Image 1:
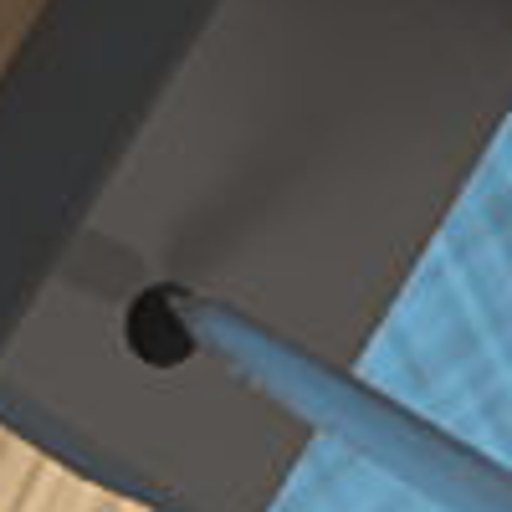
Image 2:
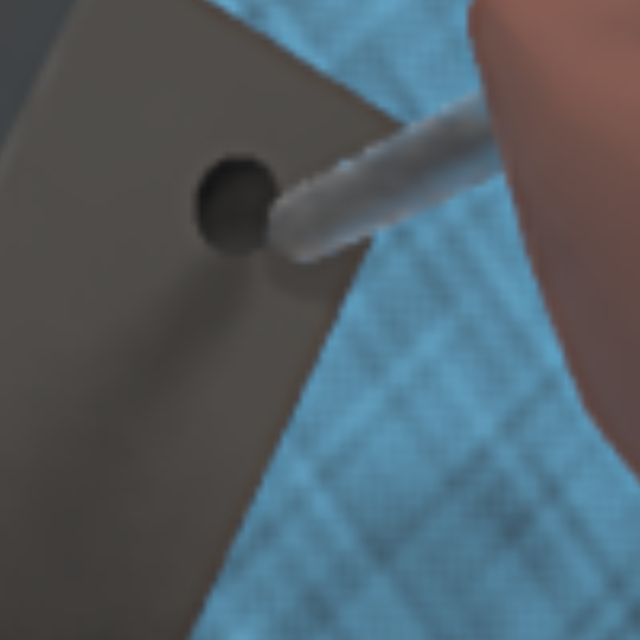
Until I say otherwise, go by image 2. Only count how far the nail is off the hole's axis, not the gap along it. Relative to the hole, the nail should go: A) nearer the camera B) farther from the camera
A
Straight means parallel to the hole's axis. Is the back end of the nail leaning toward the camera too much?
Yes
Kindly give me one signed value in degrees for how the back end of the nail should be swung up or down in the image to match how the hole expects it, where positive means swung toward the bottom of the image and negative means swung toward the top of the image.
+12°
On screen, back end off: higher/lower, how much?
Higher, 12°
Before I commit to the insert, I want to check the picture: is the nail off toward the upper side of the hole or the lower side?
It's off toward the lower side in the picture.
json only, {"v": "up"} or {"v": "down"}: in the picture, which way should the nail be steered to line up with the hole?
{"v": "up"}
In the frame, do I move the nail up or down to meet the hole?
up
